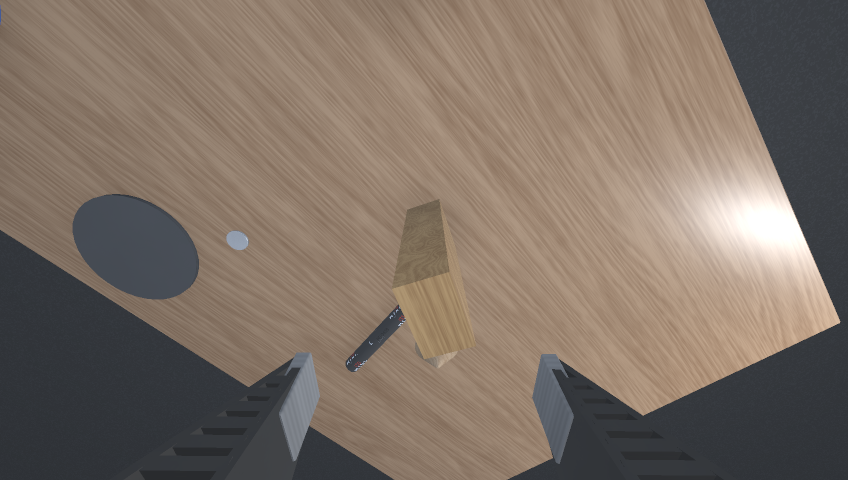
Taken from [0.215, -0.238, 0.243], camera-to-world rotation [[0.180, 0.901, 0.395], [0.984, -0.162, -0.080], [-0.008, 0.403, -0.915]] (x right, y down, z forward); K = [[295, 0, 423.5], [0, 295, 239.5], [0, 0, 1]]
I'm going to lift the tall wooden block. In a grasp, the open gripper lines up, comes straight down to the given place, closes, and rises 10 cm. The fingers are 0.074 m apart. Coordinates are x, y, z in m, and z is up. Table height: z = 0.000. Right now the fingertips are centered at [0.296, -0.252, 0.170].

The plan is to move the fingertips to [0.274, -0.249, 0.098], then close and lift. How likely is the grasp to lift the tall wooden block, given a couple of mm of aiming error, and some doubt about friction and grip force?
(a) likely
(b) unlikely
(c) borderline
b

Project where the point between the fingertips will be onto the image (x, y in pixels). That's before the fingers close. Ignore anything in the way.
[425, 233]
